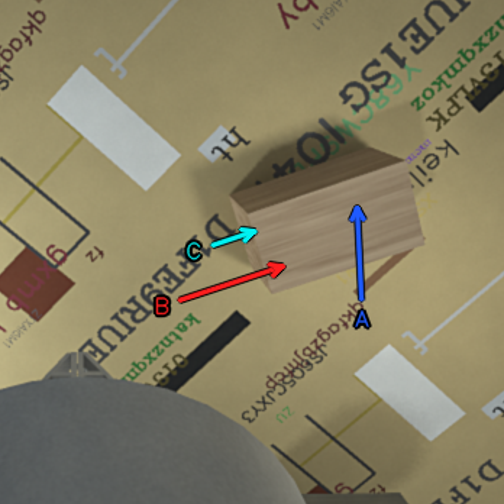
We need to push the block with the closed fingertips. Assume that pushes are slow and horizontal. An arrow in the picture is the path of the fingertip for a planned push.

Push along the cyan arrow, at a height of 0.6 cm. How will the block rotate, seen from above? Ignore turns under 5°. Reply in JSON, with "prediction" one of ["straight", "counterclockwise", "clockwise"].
{"prediction": "straight"}
